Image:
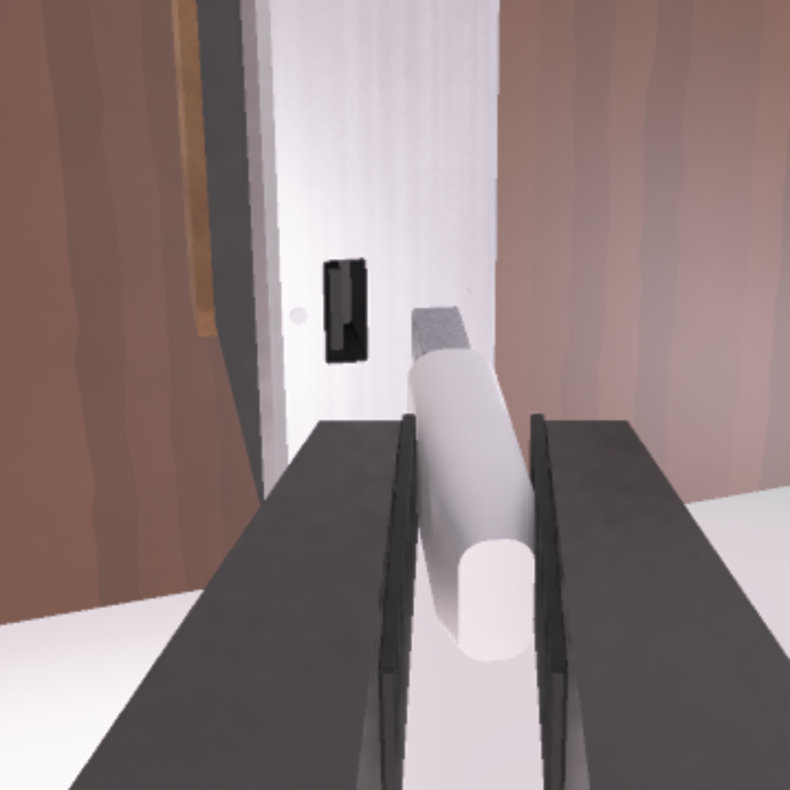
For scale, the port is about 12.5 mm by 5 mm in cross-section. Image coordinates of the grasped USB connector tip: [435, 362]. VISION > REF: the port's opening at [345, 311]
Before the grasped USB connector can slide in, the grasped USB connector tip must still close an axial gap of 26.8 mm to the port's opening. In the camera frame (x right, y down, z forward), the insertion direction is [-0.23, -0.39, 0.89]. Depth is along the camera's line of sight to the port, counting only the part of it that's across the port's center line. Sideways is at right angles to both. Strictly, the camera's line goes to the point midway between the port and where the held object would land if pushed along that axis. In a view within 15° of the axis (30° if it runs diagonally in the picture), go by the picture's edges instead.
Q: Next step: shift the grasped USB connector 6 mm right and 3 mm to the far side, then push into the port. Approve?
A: No. That move goes the wrong way. Swing the grasped USB connector's tail end 6° right, pivoting on its tip. Shift the grasped USB connector 6 mm left and 3 mm to the far side. Then guide it straight in.
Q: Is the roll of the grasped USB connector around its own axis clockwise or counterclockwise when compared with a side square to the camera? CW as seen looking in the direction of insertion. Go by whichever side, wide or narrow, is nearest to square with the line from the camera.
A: Clockwise
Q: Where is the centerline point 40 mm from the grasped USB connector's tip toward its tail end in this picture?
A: [495, 596]
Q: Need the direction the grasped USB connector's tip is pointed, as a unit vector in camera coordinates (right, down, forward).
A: [-0.13, -0.44, 0.89]
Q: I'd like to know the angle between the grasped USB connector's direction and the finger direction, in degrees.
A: 8°
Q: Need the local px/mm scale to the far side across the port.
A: 8.3
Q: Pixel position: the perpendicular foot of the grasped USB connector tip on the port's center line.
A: [389, 411]
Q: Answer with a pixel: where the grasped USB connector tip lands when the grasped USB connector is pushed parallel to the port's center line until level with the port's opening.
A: [384, 269]
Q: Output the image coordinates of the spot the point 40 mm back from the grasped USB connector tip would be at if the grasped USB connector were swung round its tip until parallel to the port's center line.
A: [545, 568]
